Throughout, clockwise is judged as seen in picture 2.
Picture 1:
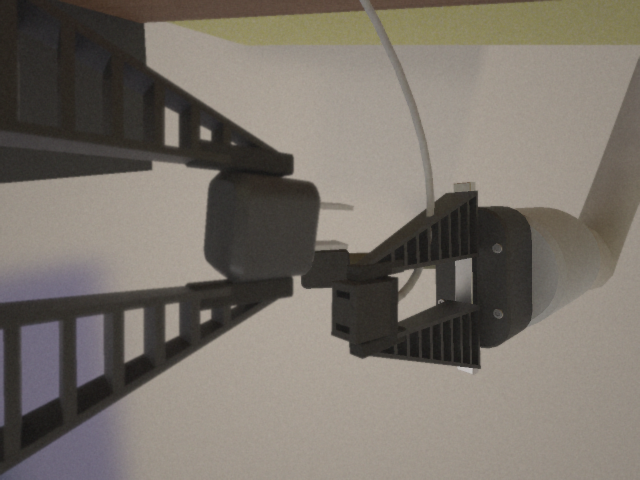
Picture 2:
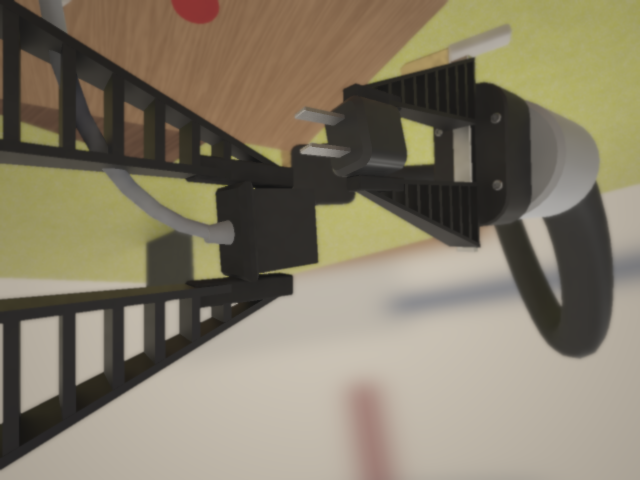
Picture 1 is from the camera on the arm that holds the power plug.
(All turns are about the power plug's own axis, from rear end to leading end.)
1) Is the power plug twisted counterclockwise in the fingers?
Yes
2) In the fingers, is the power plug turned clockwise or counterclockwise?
Counterclockwise
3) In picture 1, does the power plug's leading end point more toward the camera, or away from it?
Away
